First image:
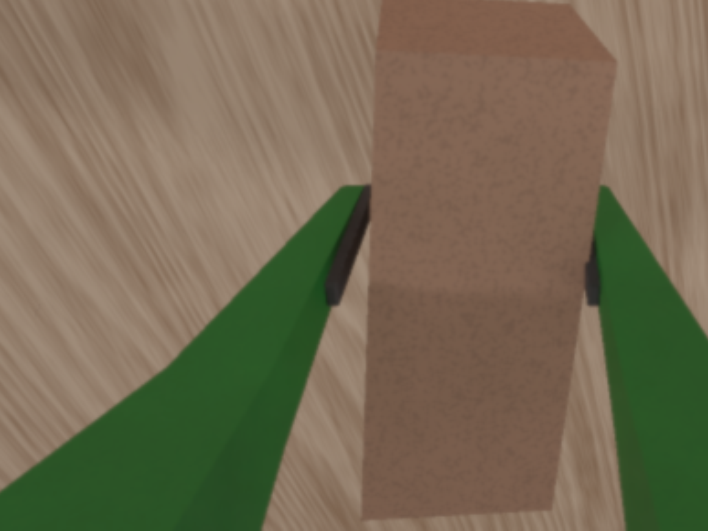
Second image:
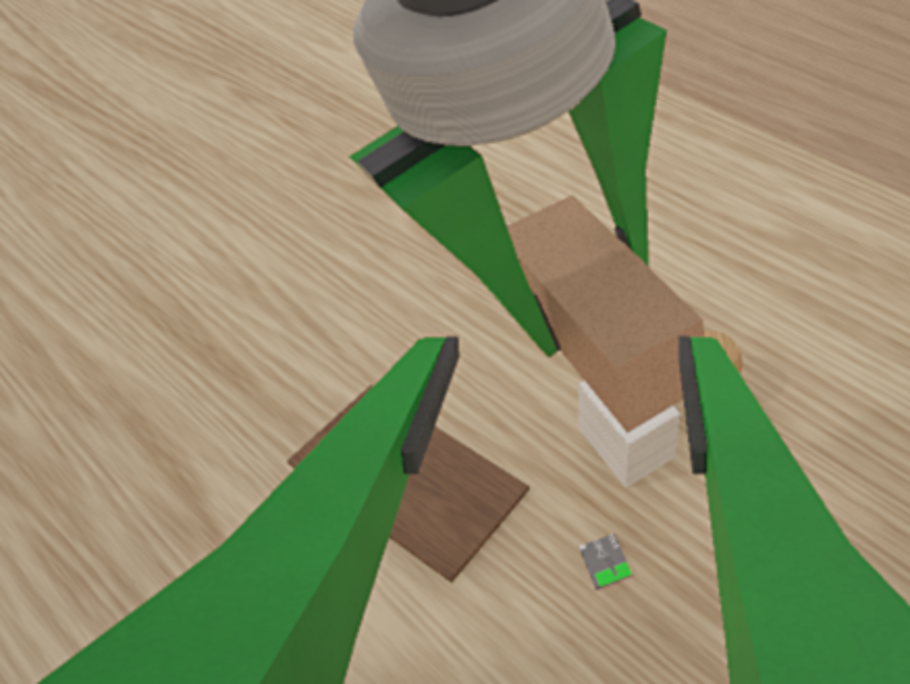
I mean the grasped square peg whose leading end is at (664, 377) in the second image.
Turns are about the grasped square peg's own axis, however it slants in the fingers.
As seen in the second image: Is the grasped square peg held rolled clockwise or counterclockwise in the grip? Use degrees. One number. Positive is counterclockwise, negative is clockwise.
-8
